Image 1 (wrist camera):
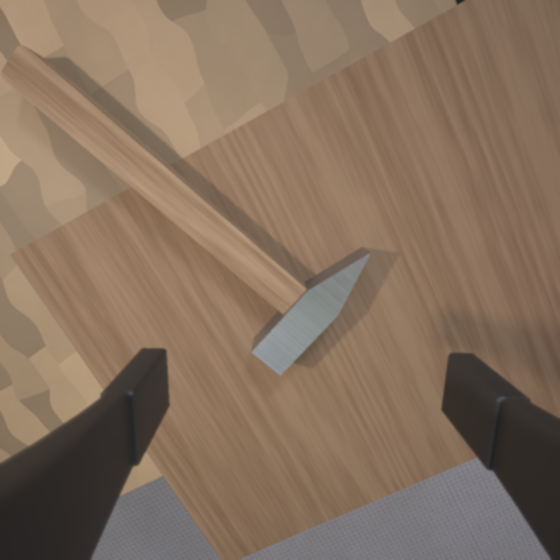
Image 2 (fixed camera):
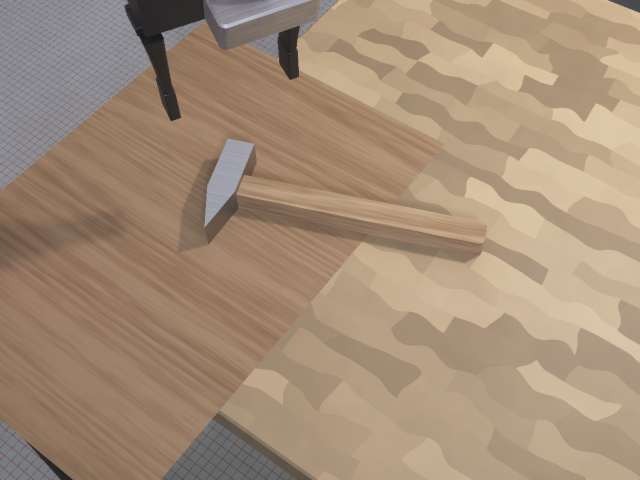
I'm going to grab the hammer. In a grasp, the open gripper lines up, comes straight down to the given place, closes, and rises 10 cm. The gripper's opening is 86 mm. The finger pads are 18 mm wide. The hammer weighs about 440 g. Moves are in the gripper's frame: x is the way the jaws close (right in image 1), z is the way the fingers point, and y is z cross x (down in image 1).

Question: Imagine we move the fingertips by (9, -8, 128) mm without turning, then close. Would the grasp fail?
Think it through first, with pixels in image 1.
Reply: Open fingertips: (239, 271) and (371, 273)
Their height above the table: 14 mm
Way in: a finger hits the hammer at (237, 257).
Answer: Yes
